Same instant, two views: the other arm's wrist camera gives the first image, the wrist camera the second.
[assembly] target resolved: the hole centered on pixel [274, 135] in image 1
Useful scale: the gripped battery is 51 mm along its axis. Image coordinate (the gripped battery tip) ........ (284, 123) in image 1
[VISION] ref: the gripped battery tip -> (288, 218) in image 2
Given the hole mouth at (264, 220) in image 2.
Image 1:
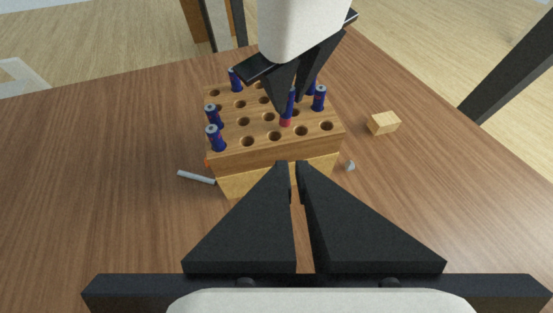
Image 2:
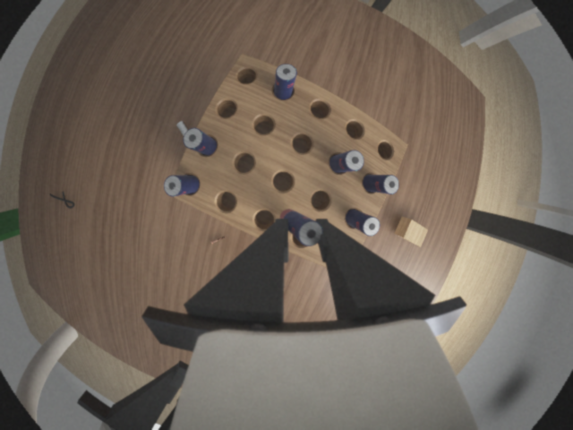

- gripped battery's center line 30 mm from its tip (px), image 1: (287, 103)
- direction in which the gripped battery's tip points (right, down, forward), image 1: [-0.07, 0.64, 0.77]
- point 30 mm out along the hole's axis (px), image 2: (263, 229)
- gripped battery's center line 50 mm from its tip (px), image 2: (310, 233)
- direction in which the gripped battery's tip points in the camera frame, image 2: [-0.22, -0.15, 0.96]
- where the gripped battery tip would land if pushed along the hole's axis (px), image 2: (287, 216)
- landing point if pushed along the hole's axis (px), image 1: (284, 126)
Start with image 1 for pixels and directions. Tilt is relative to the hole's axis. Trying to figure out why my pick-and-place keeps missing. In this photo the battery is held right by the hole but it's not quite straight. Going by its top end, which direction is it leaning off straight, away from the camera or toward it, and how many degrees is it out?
Away from the camera, 6°
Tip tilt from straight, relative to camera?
6° toward the camera.
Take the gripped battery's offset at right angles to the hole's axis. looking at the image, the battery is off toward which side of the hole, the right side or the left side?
the right side
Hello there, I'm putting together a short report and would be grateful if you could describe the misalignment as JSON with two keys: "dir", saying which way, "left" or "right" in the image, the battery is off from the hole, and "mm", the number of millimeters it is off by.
{"dir": "right", "mm": 13.0}
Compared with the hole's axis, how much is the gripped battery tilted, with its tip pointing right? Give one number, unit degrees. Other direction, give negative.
-5
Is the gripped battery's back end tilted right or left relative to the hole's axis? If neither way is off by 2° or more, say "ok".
right
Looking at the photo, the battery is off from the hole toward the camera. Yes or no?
No
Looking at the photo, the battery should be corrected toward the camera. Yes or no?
Yes
